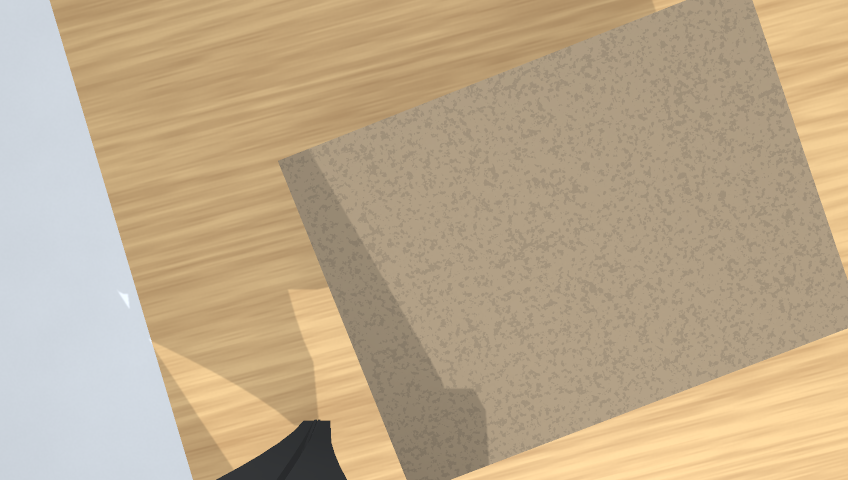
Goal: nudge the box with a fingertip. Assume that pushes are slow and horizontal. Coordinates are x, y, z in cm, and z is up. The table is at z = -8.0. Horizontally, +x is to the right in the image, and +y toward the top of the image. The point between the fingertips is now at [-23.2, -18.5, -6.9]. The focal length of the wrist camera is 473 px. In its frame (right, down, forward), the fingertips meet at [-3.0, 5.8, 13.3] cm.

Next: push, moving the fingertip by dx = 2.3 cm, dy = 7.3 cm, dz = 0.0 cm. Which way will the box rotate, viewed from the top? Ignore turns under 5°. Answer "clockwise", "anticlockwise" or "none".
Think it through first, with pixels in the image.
The push goes from [319, 446] to [400, 188].
In the image, it goes mostly up.
The center of mass is at [549, 238]. Projected to the push's height, it's at [540, 236].
The push's line passes left of the center of mass.
Pushing up, left of the center of mass, turns it clockwise.
Answer: clockwise

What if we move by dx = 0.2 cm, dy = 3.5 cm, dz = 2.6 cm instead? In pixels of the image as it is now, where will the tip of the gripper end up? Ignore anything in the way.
[302, 350]
